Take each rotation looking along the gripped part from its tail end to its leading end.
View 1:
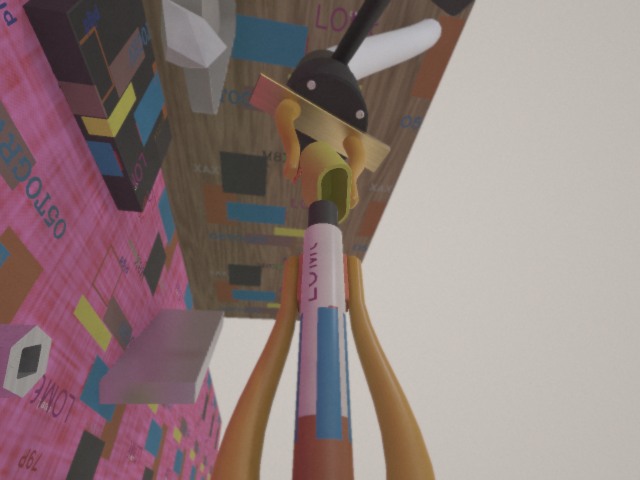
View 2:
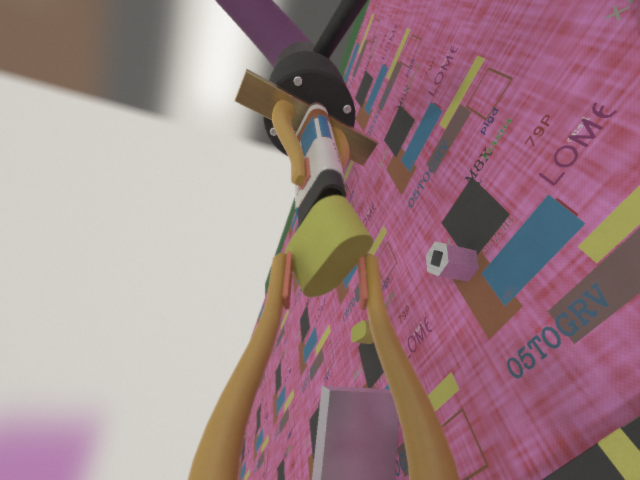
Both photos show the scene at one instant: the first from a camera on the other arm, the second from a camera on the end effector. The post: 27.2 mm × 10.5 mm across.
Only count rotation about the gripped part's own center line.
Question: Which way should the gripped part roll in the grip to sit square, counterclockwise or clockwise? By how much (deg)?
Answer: counterclockwise, 33.4°
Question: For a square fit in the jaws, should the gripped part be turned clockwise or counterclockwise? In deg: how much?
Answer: counterclockwise, 33.4°
